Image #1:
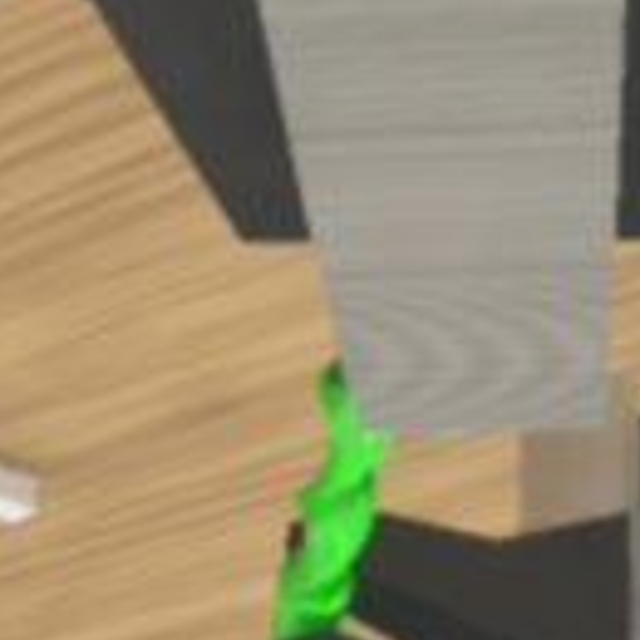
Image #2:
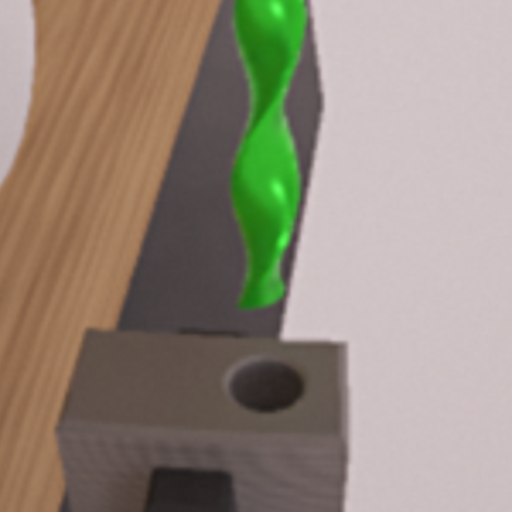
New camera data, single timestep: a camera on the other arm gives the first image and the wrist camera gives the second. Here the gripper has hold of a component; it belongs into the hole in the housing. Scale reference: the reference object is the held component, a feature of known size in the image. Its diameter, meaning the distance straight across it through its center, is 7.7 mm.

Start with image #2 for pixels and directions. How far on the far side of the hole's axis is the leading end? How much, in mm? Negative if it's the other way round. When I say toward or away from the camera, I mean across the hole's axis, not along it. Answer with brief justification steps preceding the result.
Image #2: leading end at (261, 297), hole at (266, 382)
Image #1: leading end at (366, 361), hole at (478, 331)
Let g be the gap along the axis, d the offset away from image #2's camera, and s the offset to the right in image #2
s ≈ -0.6 mm
In image #2 it looks 10.0 mm out along the axis: 0.7 g + 0.71 d = 10.0
In image #1 it looks -8.9 mm across the axis (right is positive): -0.99 d - 0.11 s = -8.9
Solving: g = 5.1 mm, d = 9.1 mm
Final answer: +9.1
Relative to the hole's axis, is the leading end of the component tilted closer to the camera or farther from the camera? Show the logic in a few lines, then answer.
If it were straight, the component would be seen about 50° from end-on
It's seen about 64° from end-on
Its tail end leans 64 - 50 = 14° farther from the camera, so its leading end points closer to the camera
Final answer: Closer
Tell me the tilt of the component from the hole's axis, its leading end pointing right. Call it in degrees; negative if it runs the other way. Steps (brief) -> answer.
Leading end at (261, 297)
30 mm back along its center line: (268, 44)
If it were straight, that would be at (261, 67)
The difference has a component of 6.7 px right
At about 9.62 px/mm, that's 6.7 / 9.62 = 0.7 mm
Its tail end leans asin(0.7 / 30) = 1° that way, so its leading end points left
Final answer: -1
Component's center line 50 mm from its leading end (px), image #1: (307, 617)
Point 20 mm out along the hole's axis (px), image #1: (490, 464)
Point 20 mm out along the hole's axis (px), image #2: (267, 242)
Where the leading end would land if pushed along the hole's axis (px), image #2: (261, 329)
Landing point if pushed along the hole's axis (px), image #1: (358, 324)
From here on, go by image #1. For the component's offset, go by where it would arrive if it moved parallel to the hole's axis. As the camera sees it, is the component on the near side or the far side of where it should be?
the far side
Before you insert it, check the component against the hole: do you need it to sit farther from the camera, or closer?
Closer
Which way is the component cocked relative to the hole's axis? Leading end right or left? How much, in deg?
Right, 14°
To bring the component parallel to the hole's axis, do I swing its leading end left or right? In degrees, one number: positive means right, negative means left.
-14
